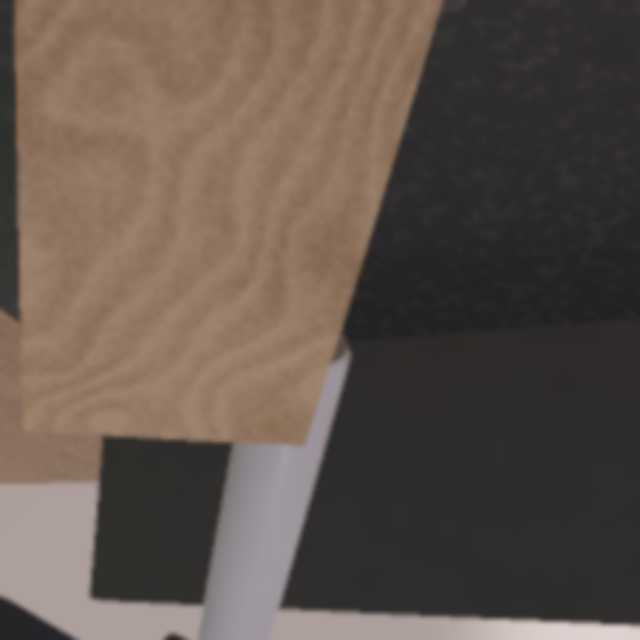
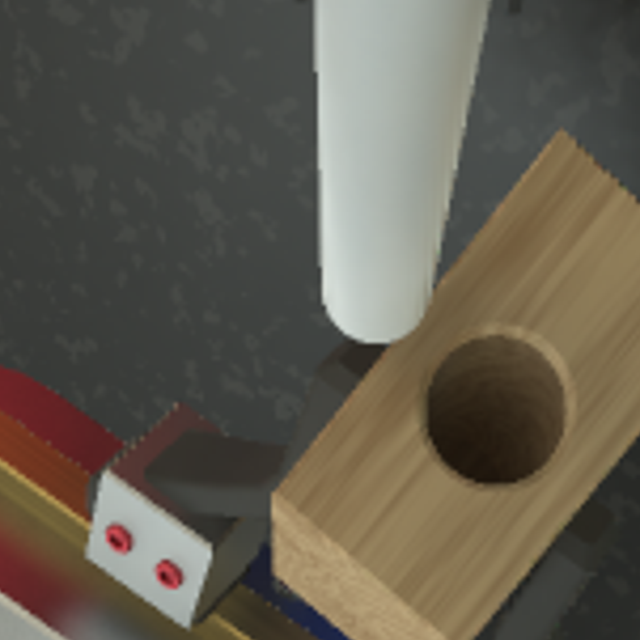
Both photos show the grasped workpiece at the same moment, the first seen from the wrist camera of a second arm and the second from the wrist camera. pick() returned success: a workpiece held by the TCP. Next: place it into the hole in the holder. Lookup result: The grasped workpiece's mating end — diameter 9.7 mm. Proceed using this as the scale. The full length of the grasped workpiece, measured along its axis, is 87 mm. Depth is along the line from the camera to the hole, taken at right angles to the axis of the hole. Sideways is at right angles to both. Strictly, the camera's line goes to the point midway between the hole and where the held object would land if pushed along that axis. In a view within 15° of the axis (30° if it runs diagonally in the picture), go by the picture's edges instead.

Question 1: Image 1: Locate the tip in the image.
[303, 339]

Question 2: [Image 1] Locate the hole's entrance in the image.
[156, 299]

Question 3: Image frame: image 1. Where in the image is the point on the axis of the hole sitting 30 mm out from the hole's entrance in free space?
[130, 525]

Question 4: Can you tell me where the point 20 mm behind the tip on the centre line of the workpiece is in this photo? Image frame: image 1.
[267, 492]

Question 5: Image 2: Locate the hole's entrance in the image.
[497, 408]

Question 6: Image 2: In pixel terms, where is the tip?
[376, 289]

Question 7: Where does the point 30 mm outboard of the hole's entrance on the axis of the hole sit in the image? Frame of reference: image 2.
[563, 294]

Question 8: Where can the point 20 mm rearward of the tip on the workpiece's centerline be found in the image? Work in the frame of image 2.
[384, 193]

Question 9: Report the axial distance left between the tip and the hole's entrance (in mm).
2.9

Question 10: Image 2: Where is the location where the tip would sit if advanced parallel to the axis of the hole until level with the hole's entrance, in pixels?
[374, 300]

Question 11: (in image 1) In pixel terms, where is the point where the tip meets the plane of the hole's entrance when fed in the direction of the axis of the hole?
[310, 312]

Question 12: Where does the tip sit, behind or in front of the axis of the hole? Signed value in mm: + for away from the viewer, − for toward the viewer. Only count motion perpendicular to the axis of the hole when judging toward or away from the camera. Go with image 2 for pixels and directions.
4.6

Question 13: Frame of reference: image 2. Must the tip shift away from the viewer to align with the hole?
no

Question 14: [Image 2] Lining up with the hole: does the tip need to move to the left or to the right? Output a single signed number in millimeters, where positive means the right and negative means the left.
13.9

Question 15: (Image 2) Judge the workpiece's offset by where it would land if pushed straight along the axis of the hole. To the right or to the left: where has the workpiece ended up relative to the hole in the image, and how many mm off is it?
To the left, 13.9 mm

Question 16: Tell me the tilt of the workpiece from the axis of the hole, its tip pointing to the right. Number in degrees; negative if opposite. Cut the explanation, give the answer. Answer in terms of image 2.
2
